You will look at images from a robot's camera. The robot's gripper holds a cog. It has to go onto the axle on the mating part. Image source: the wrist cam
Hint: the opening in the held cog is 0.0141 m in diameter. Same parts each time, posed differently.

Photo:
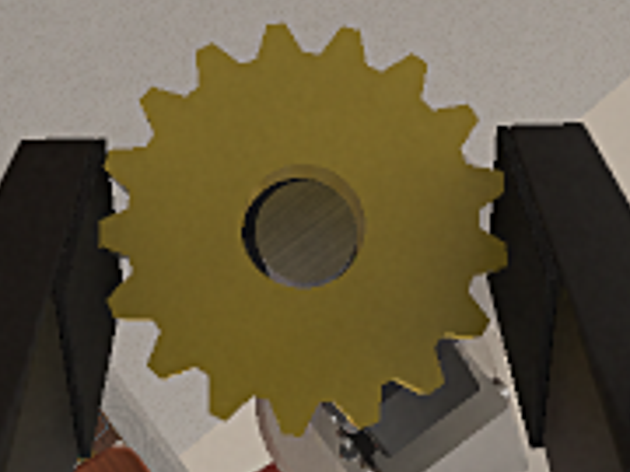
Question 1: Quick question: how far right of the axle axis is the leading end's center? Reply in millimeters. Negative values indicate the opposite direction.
-0.8
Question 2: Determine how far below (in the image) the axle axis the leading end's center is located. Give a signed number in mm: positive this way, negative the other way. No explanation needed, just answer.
1.9
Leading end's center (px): [299, 235]
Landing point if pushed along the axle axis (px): [300, 245]
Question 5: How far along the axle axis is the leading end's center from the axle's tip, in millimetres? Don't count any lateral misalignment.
Unclear when looking along the axis: about 1 to 18 mm. A look from the side would settle it.

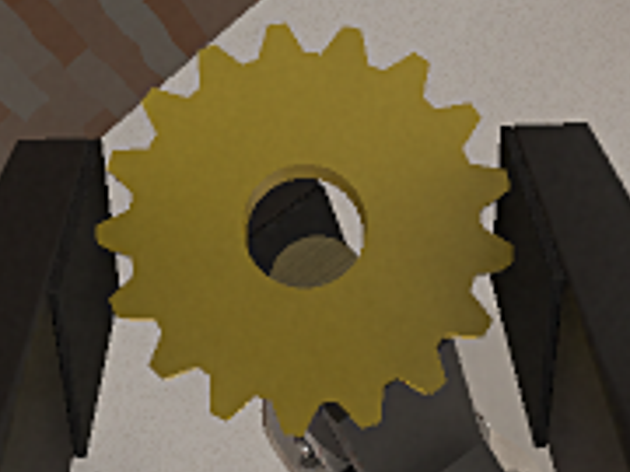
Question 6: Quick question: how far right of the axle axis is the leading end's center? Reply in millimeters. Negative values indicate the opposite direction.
-0.2
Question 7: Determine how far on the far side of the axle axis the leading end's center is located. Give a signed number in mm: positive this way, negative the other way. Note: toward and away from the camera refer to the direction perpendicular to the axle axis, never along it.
-0.1
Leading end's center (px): [304, 235]
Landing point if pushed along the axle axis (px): [316, 283]
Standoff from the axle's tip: 23.1 mm

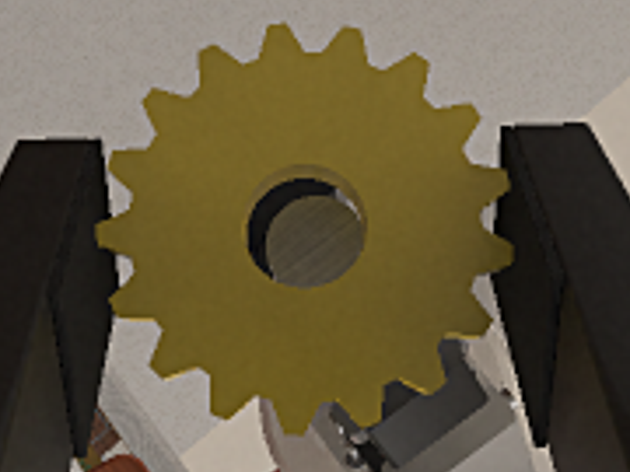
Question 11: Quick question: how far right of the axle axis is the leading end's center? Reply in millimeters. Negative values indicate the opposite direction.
-1.6
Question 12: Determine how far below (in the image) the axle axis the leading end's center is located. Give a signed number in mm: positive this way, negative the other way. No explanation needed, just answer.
-0.2
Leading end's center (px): [304, 235]
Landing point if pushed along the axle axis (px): [304, 245]
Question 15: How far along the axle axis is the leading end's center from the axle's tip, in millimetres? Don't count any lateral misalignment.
Unclear when looking along the axis: about 1 to 18 mm. A look from the side would settle it.

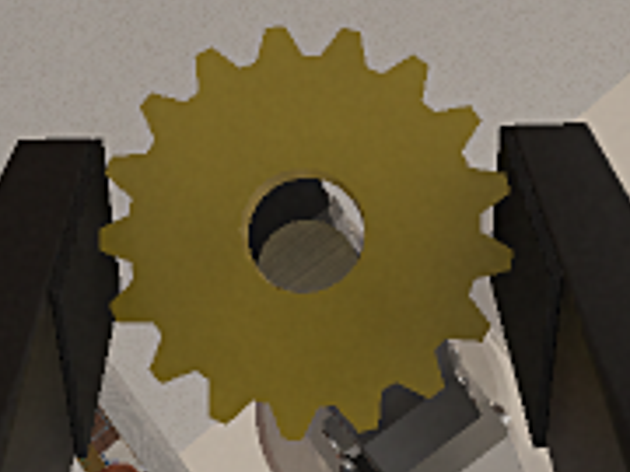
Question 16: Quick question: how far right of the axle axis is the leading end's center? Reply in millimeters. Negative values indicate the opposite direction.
-0.3
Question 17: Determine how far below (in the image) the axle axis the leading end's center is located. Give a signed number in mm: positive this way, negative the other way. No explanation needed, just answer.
-3.2
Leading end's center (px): [305, 235]
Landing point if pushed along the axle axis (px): [305, 246]
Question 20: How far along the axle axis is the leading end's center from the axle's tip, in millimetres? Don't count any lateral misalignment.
Unclear when looking along the axis: about 2 to 19 mm. A look from the side would settle it.
